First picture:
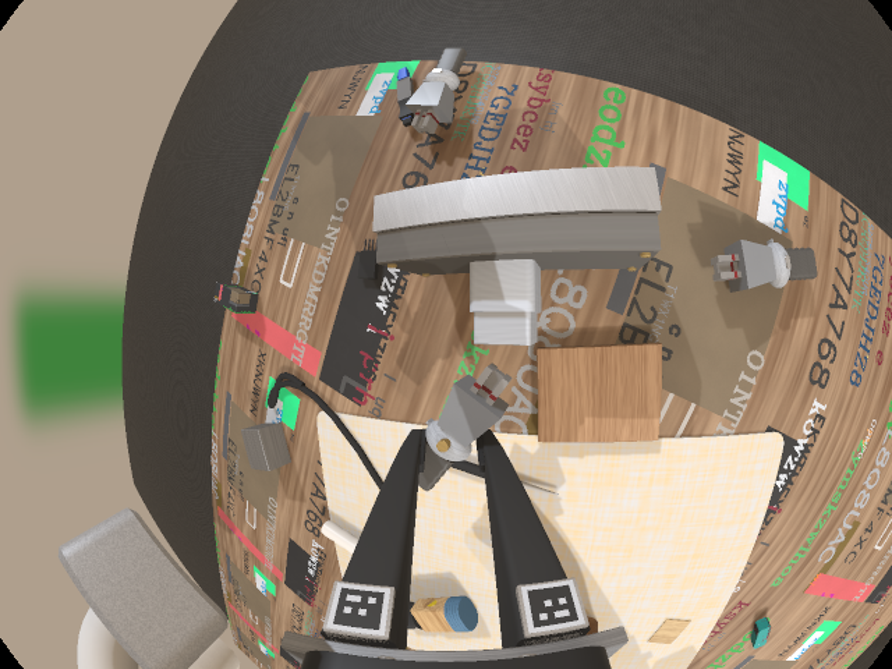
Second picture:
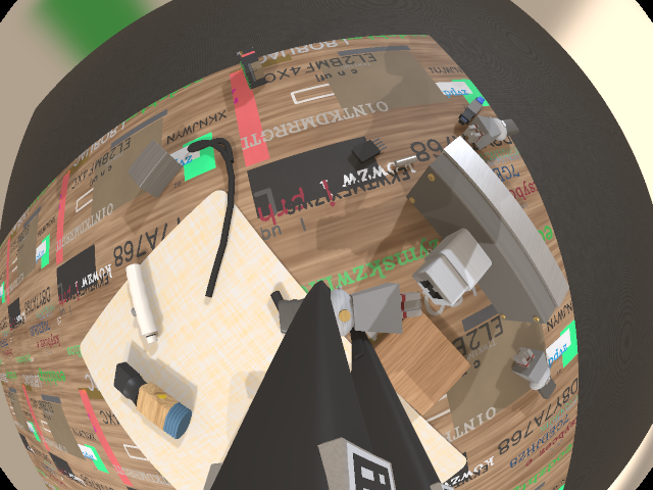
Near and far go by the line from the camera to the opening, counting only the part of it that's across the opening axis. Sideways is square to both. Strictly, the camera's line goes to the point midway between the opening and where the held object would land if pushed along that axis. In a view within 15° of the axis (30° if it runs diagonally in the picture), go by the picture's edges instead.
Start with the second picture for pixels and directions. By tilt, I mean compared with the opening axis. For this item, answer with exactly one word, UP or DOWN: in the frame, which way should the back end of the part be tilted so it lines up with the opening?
DOWN

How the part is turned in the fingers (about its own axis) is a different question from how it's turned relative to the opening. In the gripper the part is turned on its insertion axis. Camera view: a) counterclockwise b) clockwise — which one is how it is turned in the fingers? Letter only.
a

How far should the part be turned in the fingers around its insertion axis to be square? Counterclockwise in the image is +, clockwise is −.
-23°

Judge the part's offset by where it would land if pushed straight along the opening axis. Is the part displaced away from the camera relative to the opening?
No
